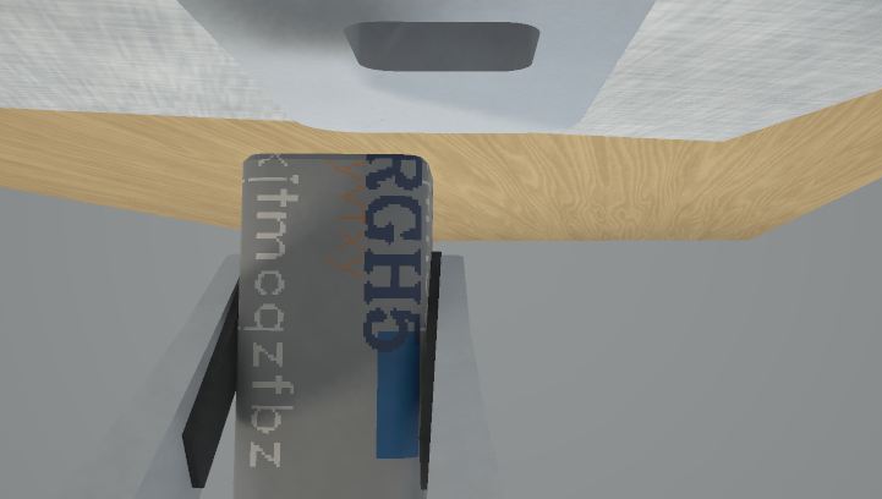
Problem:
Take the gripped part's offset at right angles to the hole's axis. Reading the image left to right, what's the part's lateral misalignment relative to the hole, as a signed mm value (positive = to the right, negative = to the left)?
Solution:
-9.7 mm
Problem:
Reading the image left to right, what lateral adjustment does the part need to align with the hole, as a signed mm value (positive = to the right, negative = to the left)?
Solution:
+9.7 mm
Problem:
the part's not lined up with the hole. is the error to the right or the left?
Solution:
to the left
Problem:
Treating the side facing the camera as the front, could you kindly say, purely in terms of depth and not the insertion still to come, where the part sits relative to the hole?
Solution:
Behind it
